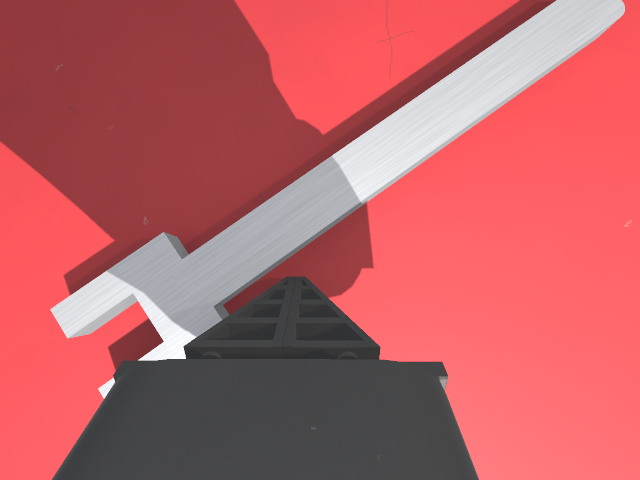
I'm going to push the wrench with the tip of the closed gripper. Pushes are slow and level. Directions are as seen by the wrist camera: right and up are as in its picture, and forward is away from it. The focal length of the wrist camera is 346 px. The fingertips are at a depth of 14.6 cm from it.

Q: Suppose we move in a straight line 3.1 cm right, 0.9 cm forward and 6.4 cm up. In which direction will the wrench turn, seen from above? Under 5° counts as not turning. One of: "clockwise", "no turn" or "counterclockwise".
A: no turn
